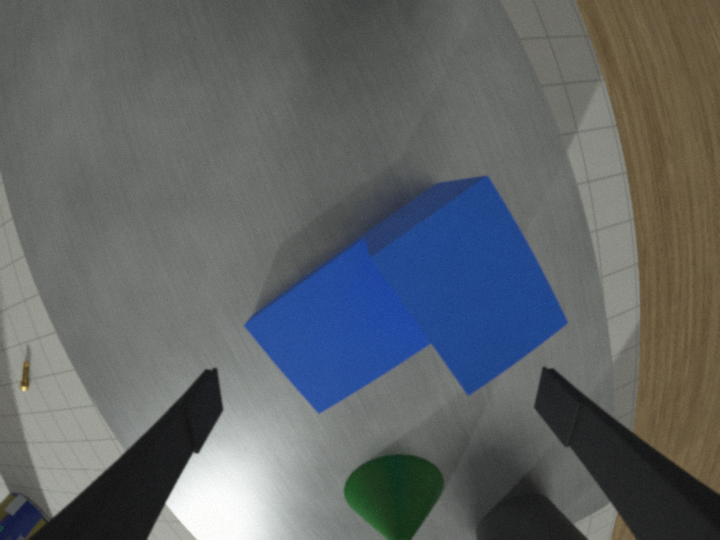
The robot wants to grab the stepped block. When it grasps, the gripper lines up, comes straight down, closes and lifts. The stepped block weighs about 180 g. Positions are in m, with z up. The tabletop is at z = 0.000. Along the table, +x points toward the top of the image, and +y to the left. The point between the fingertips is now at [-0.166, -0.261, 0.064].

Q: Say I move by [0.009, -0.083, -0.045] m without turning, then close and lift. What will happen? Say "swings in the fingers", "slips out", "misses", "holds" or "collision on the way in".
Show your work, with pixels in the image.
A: Open fingertips: [450, 317] and [635, 311]
Their height above the table: 0.019 m
Way in: a finger hits the stepped block at [481, 384].
Answer: collision on the way in

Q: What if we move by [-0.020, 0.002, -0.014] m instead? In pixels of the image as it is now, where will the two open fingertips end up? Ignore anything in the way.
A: [235, 416] and [509, 415]

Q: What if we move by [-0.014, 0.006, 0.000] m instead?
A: [212, 424] and [515, 424]

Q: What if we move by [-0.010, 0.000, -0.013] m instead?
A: [236, 395] and [517, 393]

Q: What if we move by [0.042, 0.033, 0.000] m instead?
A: [115, 261] and [454, 264]
